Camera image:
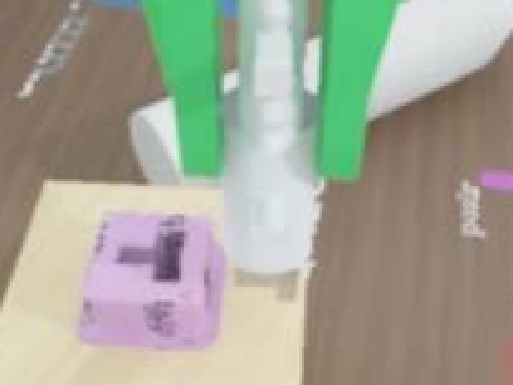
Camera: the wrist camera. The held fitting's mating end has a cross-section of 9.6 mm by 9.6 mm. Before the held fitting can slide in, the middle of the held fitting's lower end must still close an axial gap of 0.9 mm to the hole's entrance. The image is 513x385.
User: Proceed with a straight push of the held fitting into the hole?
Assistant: No. Swing the held fitting's top 7.9 degrees to the near side, pivoting on its tip. Twist it 3.3 degrees clockwise, as seen from its top. Move the held fitting 18.2 mm left and 8.4 mm to the far side. Then guide it straight in.
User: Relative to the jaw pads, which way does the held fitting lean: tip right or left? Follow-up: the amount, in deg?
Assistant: 0.9 degrees left
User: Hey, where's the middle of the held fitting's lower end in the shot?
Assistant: [266, 280]
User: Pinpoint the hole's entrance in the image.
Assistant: [149, 254]
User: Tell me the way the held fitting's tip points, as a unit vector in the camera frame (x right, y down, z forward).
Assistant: [-0.03, 0.75, 0.67]
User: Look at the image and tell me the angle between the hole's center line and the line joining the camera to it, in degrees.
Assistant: 41.1
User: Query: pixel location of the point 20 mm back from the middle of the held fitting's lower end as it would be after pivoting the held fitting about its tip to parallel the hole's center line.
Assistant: [266, 191]
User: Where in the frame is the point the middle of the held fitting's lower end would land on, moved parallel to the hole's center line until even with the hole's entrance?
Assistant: [266, 284]
